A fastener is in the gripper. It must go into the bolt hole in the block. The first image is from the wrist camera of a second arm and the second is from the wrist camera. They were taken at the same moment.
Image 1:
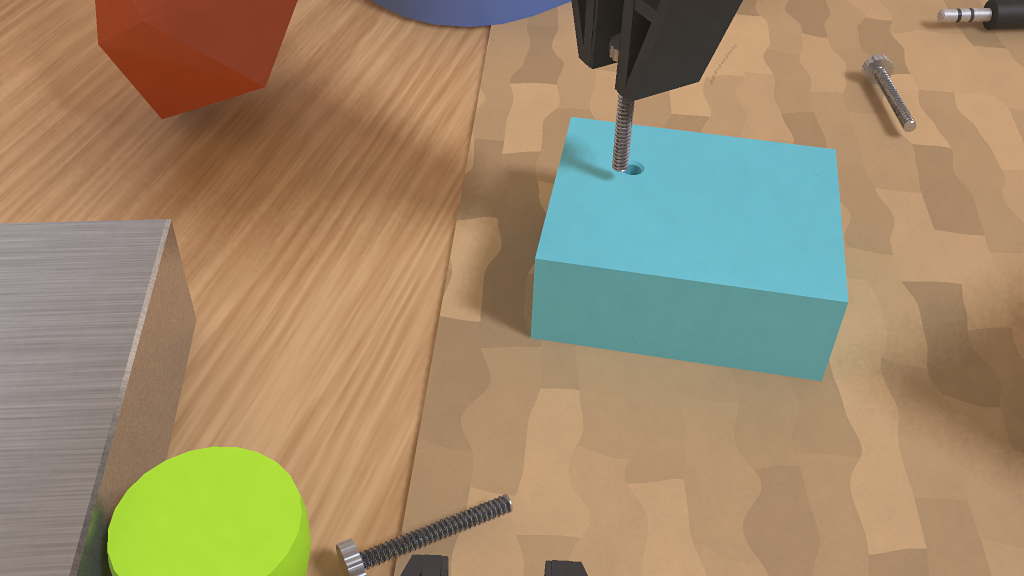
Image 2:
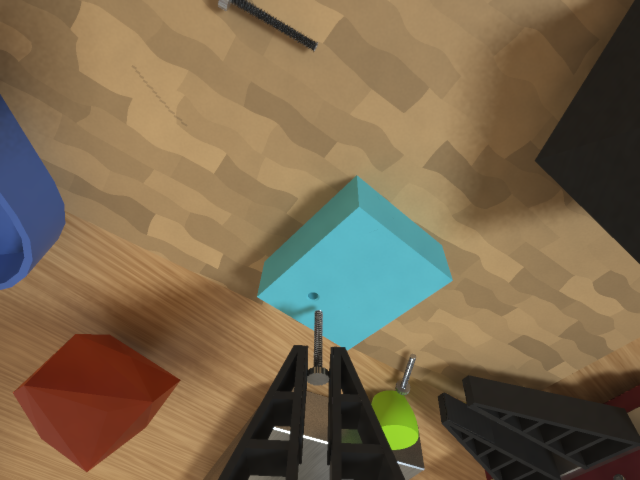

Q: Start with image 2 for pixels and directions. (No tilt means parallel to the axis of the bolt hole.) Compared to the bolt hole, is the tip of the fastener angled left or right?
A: Left.
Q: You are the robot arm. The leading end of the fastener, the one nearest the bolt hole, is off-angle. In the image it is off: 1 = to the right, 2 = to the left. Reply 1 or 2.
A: 2
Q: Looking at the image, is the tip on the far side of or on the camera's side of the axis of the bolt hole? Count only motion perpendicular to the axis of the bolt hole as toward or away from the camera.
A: Far side
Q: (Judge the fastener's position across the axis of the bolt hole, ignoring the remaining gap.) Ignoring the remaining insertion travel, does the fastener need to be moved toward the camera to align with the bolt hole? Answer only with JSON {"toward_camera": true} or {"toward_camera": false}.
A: {"toward_camera": true}
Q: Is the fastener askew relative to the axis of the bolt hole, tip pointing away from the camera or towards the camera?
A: Towards
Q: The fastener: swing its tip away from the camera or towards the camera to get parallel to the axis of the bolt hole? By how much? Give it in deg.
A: 3° away
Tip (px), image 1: (619, 167)
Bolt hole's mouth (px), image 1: (631, 167)
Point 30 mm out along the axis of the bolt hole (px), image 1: (650, 21)
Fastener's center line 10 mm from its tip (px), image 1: (624, 122)
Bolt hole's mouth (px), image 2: (312, 296)
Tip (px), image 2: (318, 312)
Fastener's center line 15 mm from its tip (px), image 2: (318, 348)
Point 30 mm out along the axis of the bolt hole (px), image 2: (308, 370)
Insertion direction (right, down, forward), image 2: [0.02, -0.61, 0.79]
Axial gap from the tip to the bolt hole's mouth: 2.9 mm
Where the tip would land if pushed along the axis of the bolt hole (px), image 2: (318, 306)
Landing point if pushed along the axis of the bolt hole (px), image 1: (618, 180)
